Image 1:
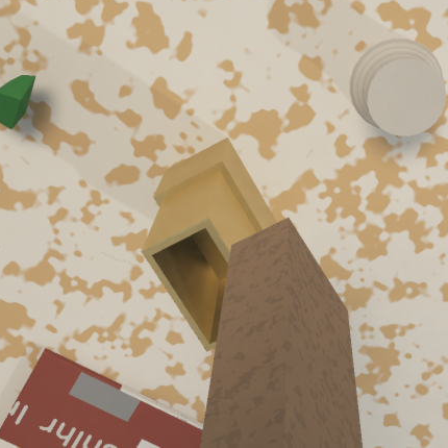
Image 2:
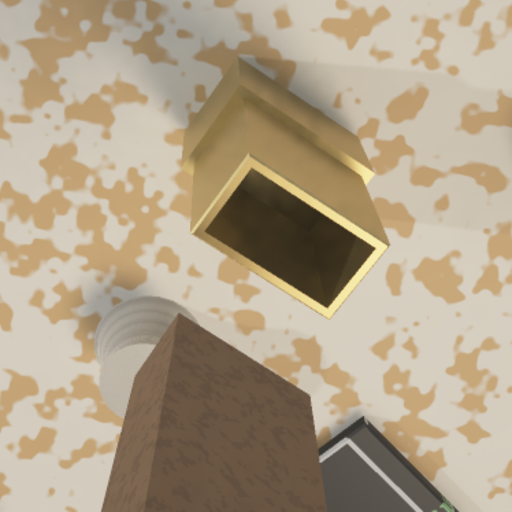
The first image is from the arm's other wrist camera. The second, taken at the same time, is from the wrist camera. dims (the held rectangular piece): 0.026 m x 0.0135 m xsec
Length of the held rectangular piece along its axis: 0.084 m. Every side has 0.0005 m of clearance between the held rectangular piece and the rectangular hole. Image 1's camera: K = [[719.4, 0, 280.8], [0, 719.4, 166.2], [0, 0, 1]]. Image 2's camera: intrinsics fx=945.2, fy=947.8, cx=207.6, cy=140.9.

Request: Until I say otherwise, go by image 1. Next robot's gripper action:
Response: Swing the held rectangular piece's back end 7° to the near side, pivoting on its leading end. Move the held rectangular piece 18.4 mm left and 12.7 mm to the far side. Then guide it straight in.
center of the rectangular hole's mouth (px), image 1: (207, 287)
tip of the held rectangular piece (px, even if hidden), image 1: (290, 275)
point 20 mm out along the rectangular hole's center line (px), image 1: (199, 331)
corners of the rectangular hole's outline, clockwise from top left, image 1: (151, 255), (205, 227), (261, 318), (209, 344)
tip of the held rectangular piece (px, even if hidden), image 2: (222, 382)
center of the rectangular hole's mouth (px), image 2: (290, 239)
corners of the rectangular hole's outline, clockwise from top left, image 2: (251, 167), (376, 248), (327, 308), (204, 231)
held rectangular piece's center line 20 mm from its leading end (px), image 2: (219, 444)
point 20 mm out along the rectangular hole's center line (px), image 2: (300, 293)
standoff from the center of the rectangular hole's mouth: 15.8 mm
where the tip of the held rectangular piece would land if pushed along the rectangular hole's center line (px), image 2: (221, 333)
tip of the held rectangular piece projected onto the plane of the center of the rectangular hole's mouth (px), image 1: (289, 244)
